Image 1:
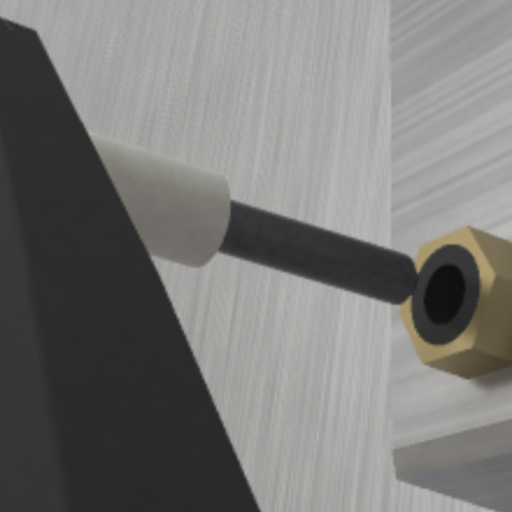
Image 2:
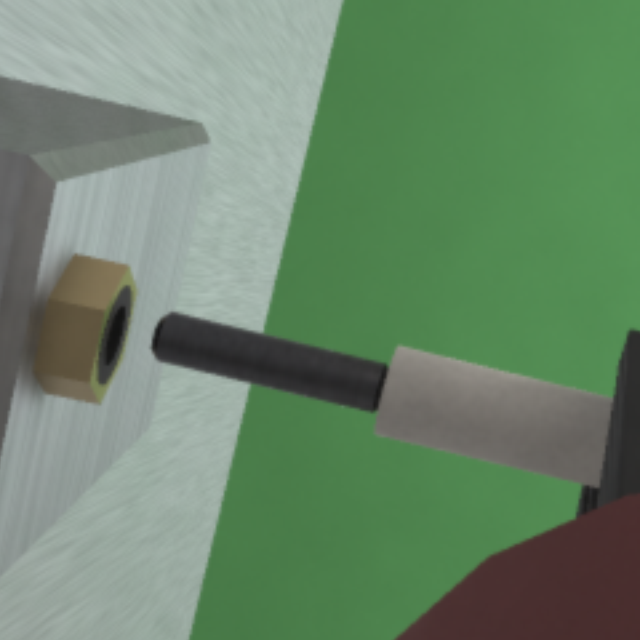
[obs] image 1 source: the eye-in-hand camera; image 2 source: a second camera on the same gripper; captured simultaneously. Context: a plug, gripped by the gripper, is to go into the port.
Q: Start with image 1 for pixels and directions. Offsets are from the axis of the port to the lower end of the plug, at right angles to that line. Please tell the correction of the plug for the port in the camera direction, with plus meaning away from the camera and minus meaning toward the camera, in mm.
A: -0.7 mm
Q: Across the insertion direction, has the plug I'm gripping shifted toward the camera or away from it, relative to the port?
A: It has shifted away from the camera.
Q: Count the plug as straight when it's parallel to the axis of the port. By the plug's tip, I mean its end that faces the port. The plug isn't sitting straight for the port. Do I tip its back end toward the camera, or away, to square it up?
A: Away
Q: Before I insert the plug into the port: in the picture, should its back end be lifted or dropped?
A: Lifted
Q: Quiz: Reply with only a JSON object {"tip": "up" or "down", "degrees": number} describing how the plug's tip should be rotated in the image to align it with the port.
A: {"tip": "down", "degrees": 2}
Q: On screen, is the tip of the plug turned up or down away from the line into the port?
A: up
